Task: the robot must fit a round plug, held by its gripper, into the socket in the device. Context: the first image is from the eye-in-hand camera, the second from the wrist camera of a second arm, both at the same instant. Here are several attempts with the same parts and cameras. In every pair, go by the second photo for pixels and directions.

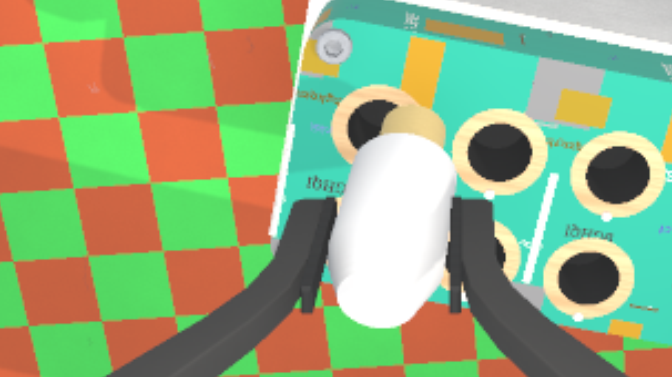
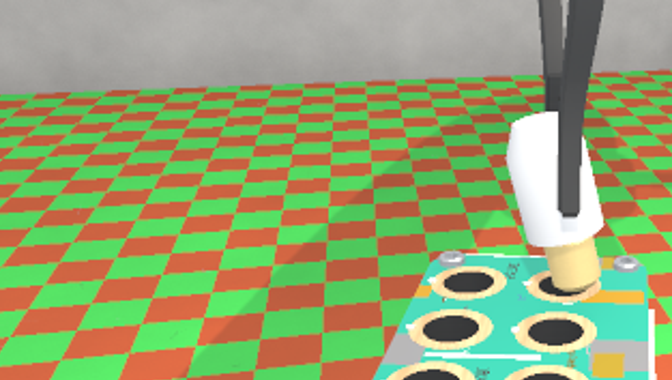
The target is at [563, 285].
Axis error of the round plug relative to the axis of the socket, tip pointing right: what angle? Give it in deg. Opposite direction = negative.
13
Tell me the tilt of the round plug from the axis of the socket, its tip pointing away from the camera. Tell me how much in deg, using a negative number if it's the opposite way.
-4
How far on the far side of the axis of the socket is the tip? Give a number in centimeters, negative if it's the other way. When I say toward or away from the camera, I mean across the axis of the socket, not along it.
-0.66
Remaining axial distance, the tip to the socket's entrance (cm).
0.34 cm

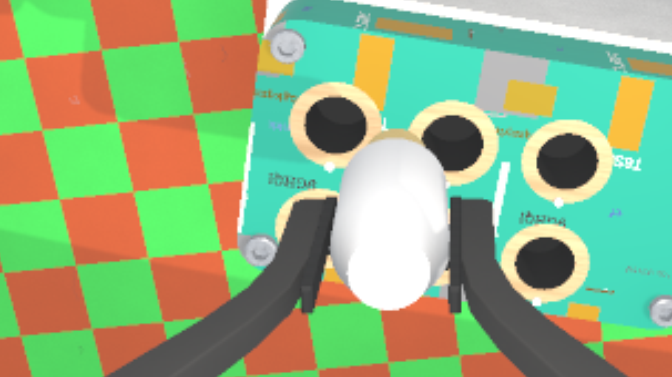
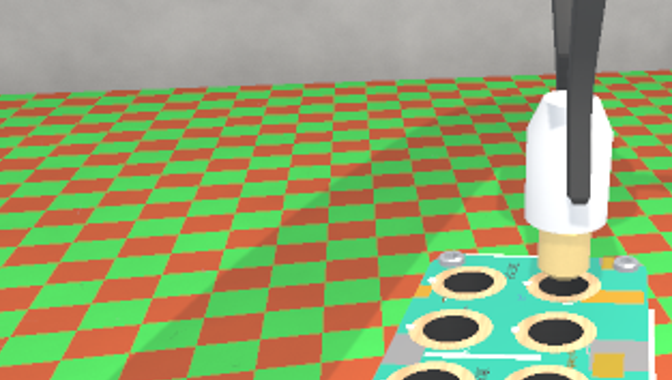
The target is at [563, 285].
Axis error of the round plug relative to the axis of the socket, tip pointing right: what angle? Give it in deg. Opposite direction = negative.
-3
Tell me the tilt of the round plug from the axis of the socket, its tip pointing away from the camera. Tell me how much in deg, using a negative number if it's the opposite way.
2
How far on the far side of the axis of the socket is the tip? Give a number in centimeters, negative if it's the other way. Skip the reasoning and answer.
-1.28
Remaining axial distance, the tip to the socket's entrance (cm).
0.98 cm

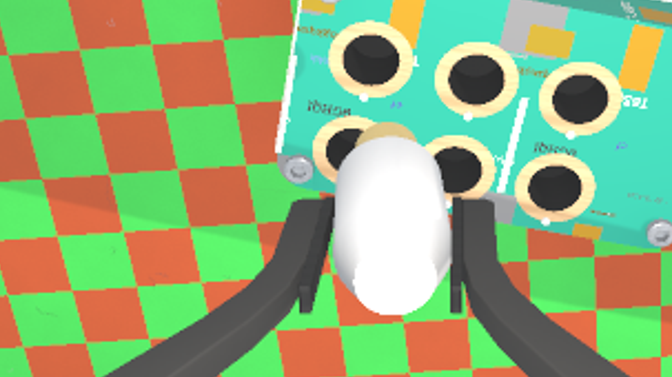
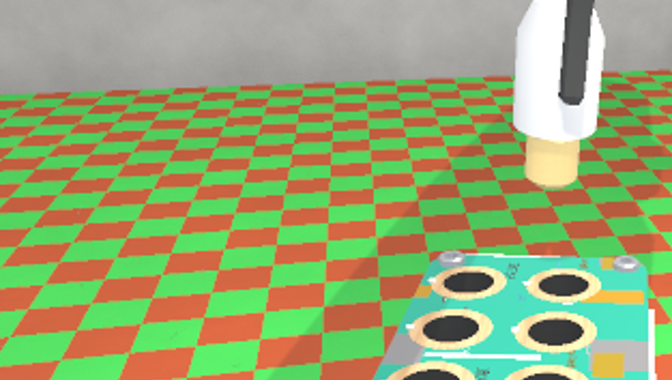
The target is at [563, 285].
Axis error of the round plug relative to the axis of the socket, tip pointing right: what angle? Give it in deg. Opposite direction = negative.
-4
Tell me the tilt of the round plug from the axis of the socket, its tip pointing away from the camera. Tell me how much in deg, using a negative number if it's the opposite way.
6
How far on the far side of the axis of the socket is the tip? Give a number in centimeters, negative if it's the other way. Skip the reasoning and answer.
-0.58
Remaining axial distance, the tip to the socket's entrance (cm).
2.94 cm

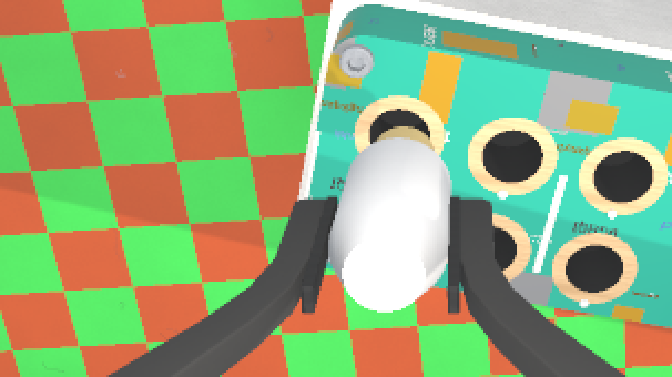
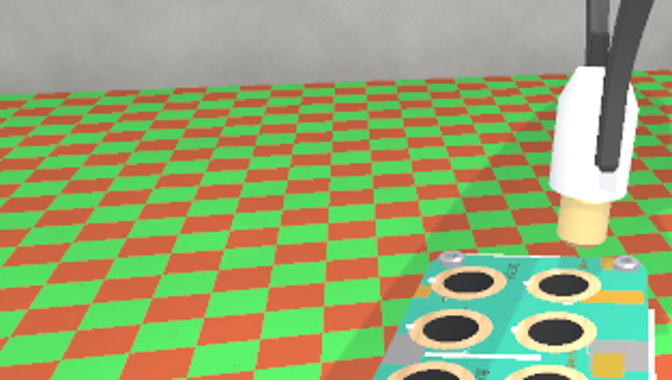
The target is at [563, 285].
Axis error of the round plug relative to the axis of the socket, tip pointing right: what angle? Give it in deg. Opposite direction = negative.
-7
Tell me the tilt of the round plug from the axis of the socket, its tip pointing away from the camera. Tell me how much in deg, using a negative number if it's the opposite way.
-1
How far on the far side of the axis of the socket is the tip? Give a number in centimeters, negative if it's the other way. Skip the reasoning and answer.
-0.13
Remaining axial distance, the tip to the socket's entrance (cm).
1.22 cm

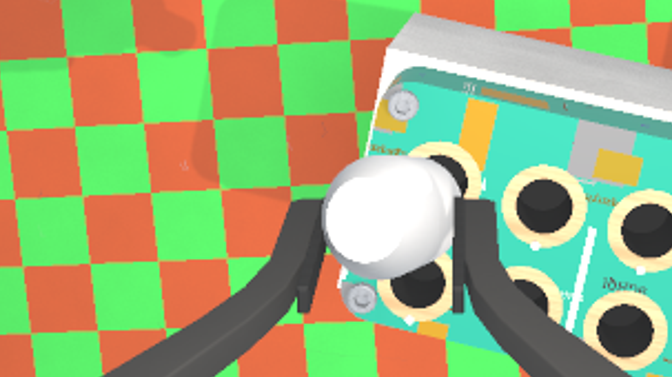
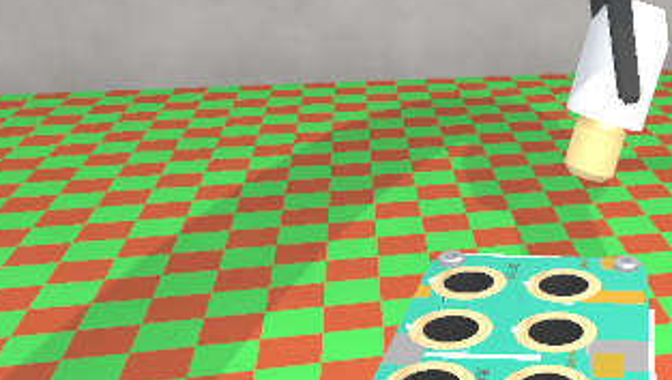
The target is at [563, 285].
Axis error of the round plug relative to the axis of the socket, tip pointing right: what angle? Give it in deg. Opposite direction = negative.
-17
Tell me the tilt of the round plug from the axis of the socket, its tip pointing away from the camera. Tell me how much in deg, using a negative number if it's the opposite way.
-10
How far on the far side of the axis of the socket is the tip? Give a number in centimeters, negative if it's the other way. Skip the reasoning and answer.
0.00
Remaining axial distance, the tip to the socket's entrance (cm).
2.86 cm

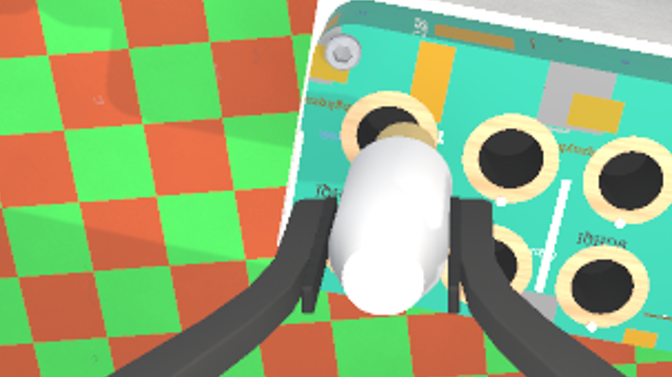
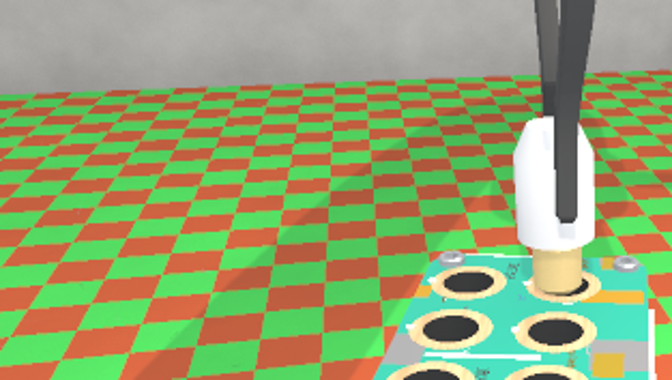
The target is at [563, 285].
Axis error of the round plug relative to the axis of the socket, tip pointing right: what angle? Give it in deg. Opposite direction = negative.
2
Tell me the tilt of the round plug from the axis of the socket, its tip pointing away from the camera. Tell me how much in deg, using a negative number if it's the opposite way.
-1
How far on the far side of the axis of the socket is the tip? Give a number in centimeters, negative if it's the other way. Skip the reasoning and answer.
-0.34
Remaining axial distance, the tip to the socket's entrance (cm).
0.08 cm
